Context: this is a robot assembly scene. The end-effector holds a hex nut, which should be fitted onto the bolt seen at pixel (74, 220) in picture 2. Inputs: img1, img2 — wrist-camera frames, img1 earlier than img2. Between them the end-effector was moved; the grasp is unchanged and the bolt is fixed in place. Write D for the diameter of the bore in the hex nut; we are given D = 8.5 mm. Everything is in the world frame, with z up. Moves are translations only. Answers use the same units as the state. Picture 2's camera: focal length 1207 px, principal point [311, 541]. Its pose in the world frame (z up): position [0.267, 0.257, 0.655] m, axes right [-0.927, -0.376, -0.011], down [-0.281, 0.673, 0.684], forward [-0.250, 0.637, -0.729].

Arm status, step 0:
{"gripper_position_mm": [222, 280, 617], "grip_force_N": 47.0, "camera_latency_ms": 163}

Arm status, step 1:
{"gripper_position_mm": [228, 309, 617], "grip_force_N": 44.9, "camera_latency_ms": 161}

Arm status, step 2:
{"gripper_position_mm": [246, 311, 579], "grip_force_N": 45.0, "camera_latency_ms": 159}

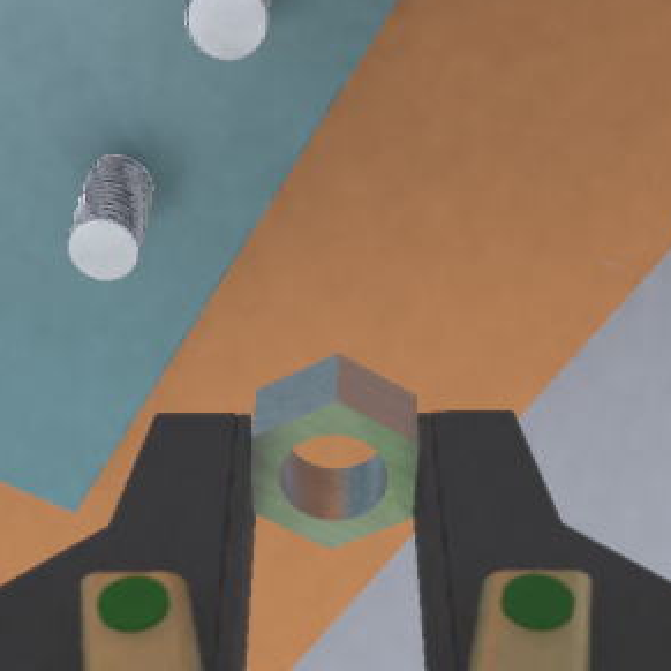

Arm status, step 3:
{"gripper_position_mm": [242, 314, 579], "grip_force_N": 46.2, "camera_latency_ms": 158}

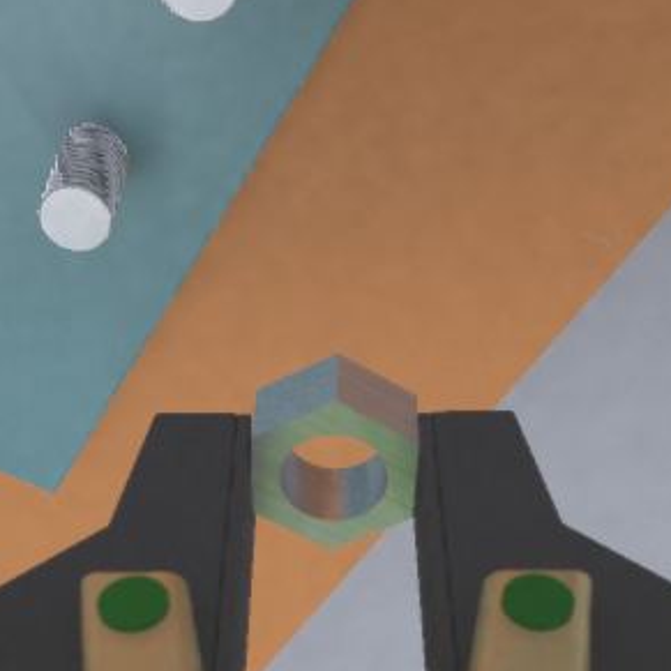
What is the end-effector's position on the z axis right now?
579 mm

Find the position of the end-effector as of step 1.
[228, 309, 617]

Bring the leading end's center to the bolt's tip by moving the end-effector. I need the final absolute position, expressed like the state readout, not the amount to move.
[267, 326, 541]

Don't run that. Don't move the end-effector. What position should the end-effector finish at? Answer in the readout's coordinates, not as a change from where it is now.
[242, 314, 579]

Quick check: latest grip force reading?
46.2 N
